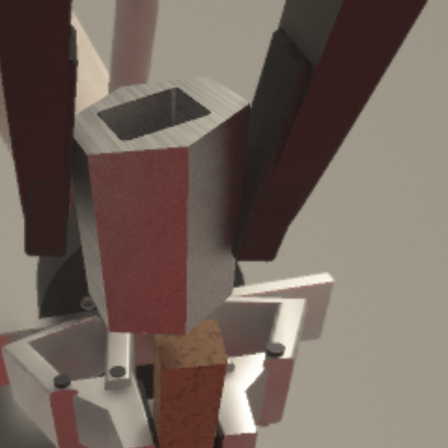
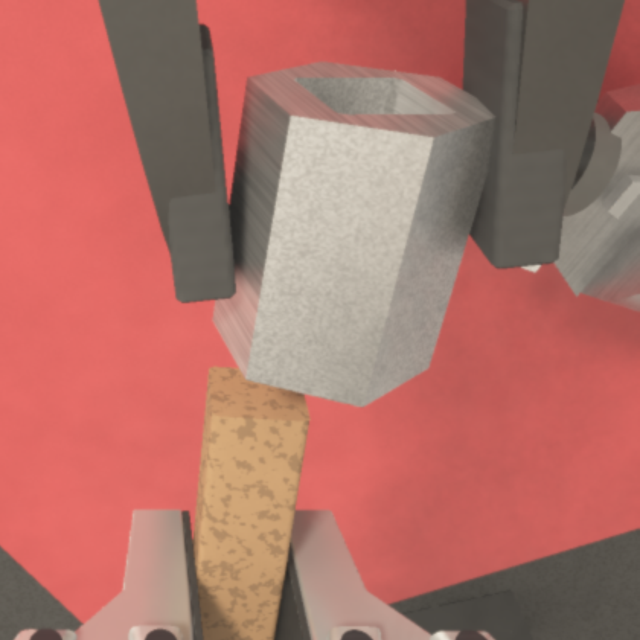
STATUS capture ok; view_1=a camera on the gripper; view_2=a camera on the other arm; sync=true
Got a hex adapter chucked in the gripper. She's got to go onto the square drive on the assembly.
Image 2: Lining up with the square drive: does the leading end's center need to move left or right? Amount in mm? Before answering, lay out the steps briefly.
Leading end at [316, 345], square drive at [257, 392]
Gap along the axis ≈ 10.0 mm
Pushed straight on, it lands at [306, 411]
Its miss has a component of 51.0 px right
Scale that way ≈ 7.67 px/mm
Offset = 51.0 / 7.67 = 6.6 mm
Final answer: Left, 6.6 mm
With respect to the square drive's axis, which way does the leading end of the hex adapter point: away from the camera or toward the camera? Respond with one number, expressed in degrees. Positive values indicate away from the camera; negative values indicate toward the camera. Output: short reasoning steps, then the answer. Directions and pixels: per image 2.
Leading end at [316, 345]
30 mm back along its center line: [367, 111]
If it were straight, that would be at [354, 106]
The difference has a component of 2.8 px toward the camera
At about 2.24 px/mm, that's 2.8 / 2.24 = 1.2 mm
Its tail end leans asin(1.2 / 30) = 2° that way, so its leading end points away from the camera
Final answer: 2
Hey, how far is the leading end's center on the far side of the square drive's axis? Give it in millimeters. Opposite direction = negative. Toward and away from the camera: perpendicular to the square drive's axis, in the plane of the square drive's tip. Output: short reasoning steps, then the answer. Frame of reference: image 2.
Image 2: leading end at [316, 345], square drive at [257, 392]
Image 1: leading end at [157, 294], square drive at [189, 343]
Let g be the gap along the axis, d the offset away from image 2's camera, and s the offset to the right in image 2
s ≈ 6.7 mm
In image 2 it looks 6.9 mm out along the axis: 0.85 g + 0.52 d - 0.02 s = 6.9
In image 1 it looks 9.1 mm out along the axis: 0.72 g - 0.7 d - 0.02 s = 9.1
Solving: g = 10.0 mm, d = -2.9 mm
Final answer: -2.9
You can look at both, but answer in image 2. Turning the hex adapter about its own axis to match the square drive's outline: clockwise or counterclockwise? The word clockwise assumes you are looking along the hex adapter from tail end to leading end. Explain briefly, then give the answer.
Across its leading end, its midline runs from [227, 350] to [402, 340]
Matched to the square drive, that would run from [223, 337] to [410, 353]
So it's rolled about 15° counterclockwise
Final answer: Clockwise
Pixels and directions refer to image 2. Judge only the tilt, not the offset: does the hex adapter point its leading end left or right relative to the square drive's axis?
Left
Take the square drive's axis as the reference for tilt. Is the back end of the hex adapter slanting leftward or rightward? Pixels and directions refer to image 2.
It slants rightward.
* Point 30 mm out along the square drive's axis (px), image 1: [202, 202]
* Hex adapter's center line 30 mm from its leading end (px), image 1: [151, 126]
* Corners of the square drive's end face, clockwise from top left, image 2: [208, 366], [298, 371], [311, 421], [212, 416]
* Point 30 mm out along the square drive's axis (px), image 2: [283, 180]
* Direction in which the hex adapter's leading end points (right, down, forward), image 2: [-0.05, 0.85, 0.53]
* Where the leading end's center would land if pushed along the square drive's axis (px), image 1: [156, 333]
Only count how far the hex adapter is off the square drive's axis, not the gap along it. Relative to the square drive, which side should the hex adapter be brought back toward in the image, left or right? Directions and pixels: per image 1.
Right
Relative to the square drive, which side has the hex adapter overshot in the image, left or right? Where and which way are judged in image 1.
Left
